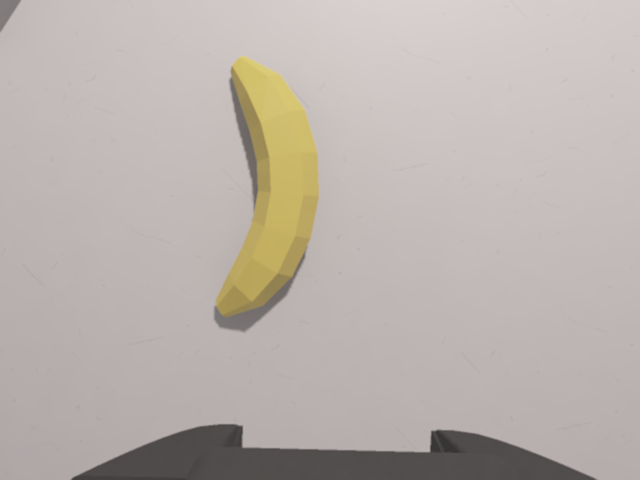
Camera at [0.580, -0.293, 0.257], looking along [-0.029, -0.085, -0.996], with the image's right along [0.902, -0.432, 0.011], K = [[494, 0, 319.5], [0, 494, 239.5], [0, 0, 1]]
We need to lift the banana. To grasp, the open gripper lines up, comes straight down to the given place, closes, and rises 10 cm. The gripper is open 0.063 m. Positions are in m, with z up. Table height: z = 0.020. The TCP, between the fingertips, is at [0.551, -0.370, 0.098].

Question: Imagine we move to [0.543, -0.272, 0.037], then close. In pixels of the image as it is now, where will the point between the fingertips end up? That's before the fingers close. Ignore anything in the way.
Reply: [218, 188]

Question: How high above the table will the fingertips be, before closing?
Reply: 0.017 m

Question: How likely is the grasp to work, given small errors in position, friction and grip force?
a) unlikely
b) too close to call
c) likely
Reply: a
